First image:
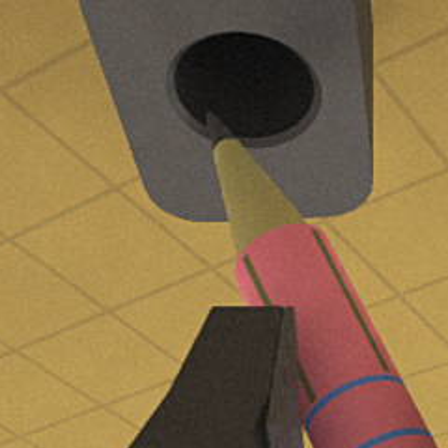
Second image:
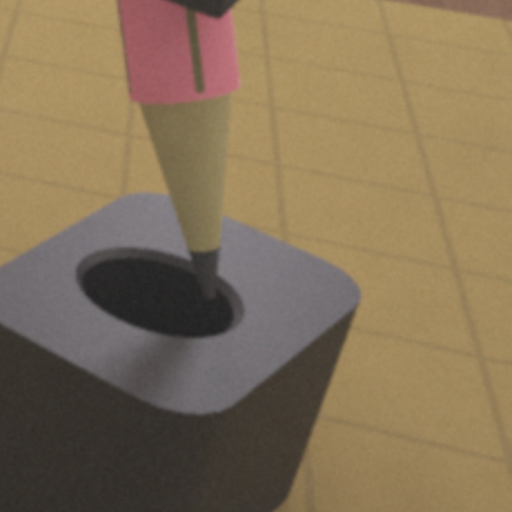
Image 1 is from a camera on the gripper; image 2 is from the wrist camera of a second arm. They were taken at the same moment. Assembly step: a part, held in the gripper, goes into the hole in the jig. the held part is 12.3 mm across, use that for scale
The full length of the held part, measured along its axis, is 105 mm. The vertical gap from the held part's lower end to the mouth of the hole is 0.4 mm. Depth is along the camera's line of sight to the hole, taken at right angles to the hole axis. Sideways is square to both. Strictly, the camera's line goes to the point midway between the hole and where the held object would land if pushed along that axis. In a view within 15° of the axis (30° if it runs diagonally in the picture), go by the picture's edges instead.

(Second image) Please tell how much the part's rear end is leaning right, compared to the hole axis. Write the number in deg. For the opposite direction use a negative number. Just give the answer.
-21

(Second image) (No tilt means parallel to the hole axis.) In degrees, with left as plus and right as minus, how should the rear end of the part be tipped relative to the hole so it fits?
-21°

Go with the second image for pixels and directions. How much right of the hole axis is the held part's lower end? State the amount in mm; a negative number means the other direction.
+5.7

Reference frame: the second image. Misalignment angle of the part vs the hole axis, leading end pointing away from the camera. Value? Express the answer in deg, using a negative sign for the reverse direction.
-10

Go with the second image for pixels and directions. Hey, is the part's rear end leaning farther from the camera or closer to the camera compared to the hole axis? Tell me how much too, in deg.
farther, 10°
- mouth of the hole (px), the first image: (244, 93)
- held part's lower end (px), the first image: (210, 115)
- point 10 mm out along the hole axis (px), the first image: (239, 151)
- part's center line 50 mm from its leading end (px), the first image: (360, 419)
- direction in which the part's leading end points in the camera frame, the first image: [-0.41, -0.80, 0.44]
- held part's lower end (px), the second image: (209, 297)
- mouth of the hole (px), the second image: (158, 290)
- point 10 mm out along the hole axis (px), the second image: (178, 221)
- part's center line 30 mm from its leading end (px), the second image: (179, 57)
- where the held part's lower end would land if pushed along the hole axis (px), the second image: (209, 299)
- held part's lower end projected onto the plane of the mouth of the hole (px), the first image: (210, 113)
